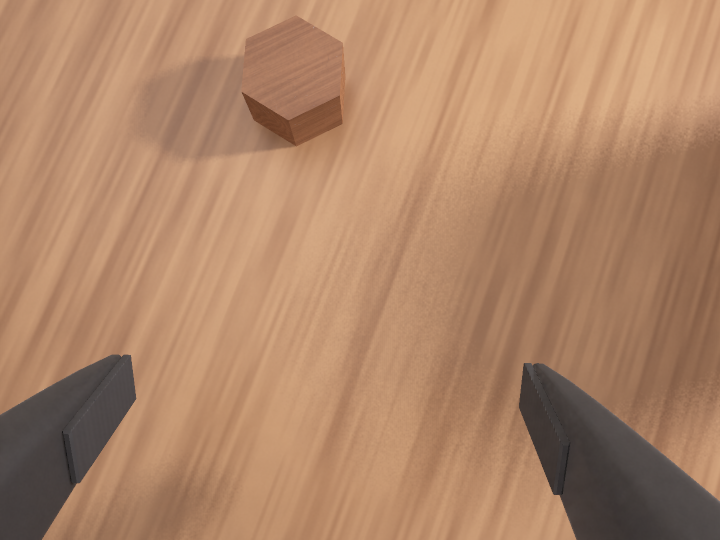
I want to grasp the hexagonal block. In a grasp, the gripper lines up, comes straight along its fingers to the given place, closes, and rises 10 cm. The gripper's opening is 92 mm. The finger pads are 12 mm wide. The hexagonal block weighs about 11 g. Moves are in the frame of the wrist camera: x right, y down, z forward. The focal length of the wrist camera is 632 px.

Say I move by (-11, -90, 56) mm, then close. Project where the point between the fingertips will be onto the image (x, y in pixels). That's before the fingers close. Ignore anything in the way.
(302, 74)

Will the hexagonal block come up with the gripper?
Yes
